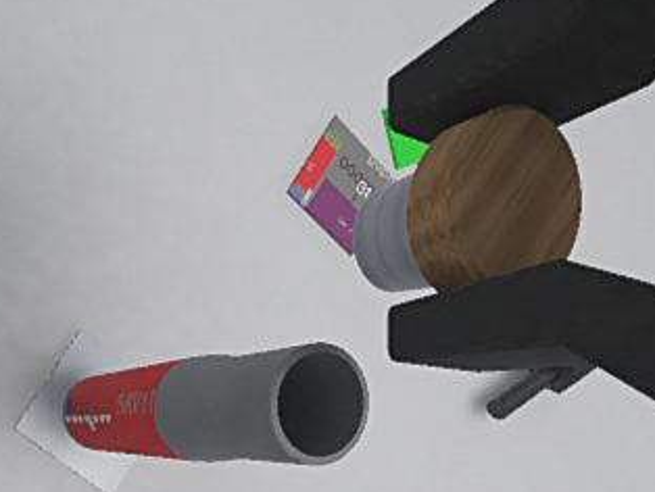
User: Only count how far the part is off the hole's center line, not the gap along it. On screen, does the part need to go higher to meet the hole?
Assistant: No
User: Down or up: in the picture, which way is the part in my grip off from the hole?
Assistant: up
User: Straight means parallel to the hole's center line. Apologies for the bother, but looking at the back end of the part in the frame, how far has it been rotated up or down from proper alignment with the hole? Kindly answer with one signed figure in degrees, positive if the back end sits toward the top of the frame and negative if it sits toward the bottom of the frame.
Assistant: -1.9°
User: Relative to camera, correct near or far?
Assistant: Near
